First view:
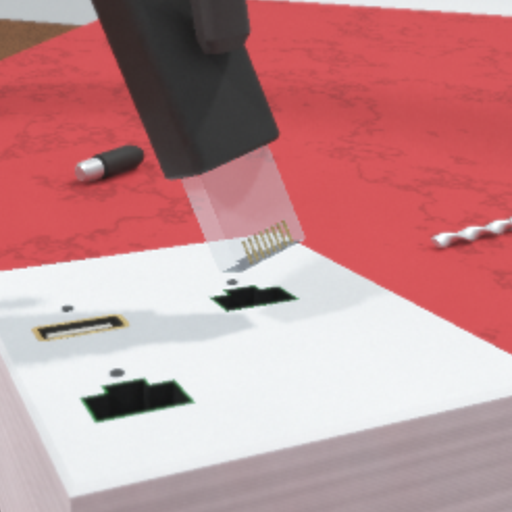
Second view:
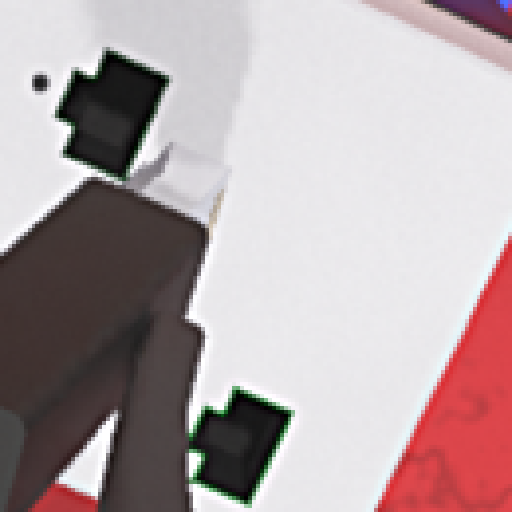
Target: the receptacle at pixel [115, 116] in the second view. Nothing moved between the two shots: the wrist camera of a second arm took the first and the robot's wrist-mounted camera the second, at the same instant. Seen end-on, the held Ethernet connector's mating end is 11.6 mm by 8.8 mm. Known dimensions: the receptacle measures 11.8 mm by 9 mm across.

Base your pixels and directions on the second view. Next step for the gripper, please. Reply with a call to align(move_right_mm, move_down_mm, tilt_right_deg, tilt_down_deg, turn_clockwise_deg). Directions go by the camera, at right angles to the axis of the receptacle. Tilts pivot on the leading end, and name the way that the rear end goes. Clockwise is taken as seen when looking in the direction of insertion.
align(-7.9, -7.2, 19, -10, 6)
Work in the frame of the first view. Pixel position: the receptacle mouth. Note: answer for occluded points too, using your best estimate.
(253, 298)
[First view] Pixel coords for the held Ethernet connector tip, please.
(262, 256)
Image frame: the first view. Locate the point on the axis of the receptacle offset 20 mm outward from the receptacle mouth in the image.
(251, 174)
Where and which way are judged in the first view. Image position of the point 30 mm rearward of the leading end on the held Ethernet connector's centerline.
(182, 61)
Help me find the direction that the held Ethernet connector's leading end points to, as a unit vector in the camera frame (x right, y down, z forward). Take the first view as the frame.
[0.38, 0.92, 0.12]
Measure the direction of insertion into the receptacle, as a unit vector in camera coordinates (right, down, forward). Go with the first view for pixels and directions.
[0.04, 0.97, 0.24]
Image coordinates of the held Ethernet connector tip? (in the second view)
(189, 202)
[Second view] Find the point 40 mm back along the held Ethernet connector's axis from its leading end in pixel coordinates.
(22, 372)
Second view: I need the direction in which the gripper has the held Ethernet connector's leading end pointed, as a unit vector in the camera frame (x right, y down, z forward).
[0.28, -0.45, 0.85]
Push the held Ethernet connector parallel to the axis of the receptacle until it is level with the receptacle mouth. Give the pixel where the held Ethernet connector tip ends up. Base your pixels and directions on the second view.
(193, 182)
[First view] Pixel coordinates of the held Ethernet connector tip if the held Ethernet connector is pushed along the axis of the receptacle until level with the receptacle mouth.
(263, 322)
